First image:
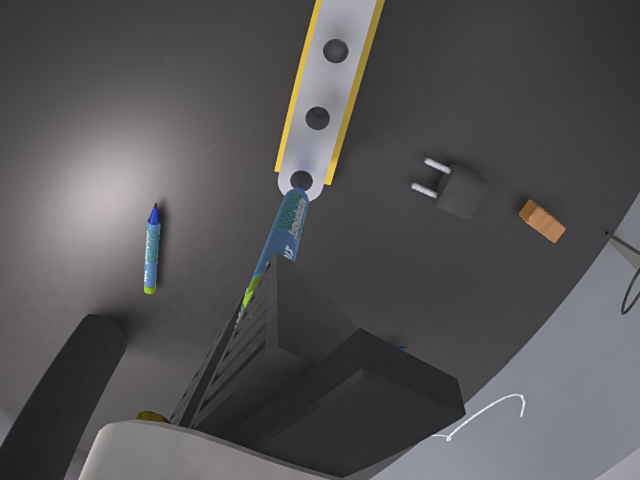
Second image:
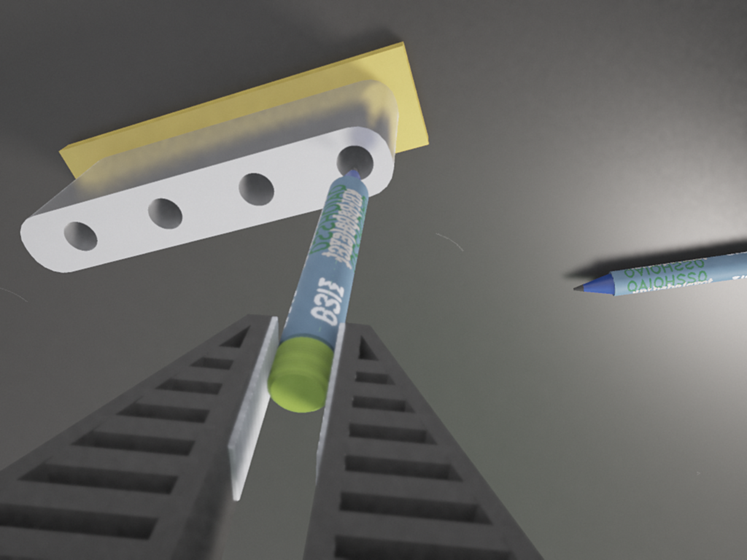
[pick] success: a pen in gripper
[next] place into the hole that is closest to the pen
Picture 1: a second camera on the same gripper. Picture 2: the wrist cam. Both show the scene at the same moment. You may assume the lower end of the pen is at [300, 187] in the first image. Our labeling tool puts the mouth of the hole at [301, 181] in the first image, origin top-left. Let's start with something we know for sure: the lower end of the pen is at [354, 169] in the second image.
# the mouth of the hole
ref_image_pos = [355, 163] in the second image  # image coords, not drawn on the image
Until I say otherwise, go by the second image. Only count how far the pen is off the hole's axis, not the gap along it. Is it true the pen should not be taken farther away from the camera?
No

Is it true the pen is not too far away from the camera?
Yes

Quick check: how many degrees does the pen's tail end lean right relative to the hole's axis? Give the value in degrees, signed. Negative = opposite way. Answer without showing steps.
0

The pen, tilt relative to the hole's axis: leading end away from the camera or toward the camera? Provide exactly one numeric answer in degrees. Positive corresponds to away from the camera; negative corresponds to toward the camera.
-1

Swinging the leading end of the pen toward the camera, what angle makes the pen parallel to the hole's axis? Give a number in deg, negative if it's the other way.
-1

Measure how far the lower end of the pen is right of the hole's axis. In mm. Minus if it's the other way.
0.4

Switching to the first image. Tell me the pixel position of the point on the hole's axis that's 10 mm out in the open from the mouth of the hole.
[299, 188]

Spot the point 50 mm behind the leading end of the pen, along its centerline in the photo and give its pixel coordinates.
[284, 236]

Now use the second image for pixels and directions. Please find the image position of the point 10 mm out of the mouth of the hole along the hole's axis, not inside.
[351, 176]

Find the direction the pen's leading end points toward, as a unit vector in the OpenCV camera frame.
[0.08, -0.57, 0.82]

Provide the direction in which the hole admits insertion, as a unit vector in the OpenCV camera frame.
[0.07, -0.55, 0.83]

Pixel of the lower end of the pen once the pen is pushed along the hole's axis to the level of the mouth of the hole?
[356, 161]

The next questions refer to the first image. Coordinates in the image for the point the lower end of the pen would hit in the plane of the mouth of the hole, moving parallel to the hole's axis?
[301, 182]
